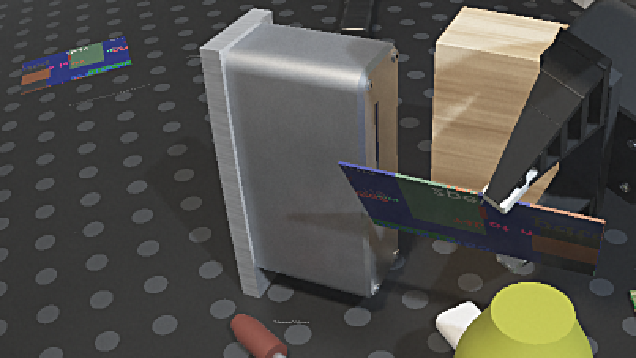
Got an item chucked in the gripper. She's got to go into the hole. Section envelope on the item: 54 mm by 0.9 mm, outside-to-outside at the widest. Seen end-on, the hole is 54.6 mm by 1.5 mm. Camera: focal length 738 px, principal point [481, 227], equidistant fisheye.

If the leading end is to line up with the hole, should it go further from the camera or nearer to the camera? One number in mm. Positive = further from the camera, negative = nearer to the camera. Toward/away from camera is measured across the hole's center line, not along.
17.0
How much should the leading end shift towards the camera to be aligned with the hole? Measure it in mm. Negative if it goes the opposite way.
-17.0
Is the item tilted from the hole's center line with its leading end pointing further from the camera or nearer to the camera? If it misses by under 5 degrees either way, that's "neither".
neither
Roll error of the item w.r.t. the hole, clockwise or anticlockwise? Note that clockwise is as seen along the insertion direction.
Anticlockwise
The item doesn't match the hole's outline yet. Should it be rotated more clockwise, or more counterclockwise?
It should be rotated more clockwise.
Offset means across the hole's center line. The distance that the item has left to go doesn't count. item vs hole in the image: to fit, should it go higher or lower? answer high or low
high
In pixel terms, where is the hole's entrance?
[377, 166]
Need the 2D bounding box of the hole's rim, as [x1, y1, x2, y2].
[375, 105, 379, 222]
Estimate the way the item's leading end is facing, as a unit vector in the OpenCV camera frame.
[-0.96, -0.22, 0.17]
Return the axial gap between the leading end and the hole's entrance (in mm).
1.2 mm
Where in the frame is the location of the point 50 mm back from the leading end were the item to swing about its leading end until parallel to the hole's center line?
[494, 228]
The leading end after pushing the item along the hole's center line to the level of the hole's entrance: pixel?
[354, 194]
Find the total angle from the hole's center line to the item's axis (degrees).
1 degree
